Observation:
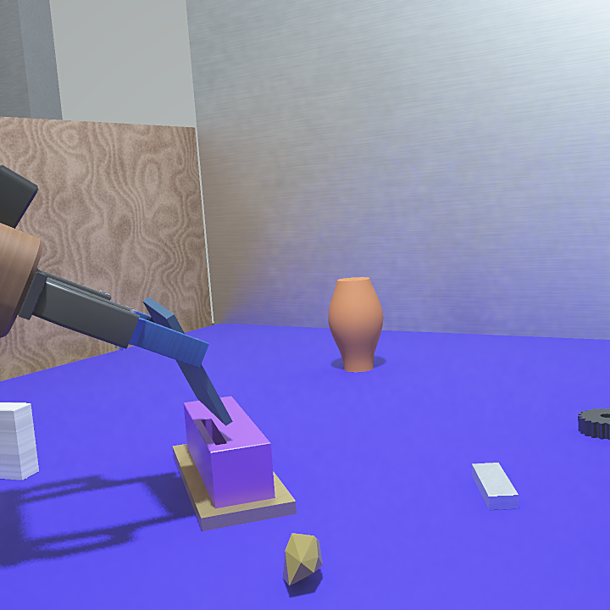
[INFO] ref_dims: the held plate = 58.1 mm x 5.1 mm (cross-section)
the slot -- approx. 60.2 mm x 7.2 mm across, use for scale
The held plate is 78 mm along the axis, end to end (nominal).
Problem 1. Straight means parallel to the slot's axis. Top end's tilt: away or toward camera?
toward
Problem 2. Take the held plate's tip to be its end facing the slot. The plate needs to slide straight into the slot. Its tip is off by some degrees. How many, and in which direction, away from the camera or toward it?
12 degrees, away from the camera.
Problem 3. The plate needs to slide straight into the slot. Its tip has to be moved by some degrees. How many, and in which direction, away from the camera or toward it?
12 degrees, toward the camera.
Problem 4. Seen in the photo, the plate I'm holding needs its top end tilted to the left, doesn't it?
No
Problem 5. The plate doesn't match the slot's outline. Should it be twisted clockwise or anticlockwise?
clockwise
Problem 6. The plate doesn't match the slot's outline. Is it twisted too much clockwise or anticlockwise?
anticlockwise
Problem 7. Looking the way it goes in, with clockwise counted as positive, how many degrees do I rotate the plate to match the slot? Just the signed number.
+8
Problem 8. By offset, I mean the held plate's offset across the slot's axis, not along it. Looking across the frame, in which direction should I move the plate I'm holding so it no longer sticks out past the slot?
To the left.
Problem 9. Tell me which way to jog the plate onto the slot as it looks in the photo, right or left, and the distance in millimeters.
Left, 1.7 millimeters
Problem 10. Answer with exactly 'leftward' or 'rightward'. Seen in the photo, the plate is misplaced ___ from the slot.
rightward
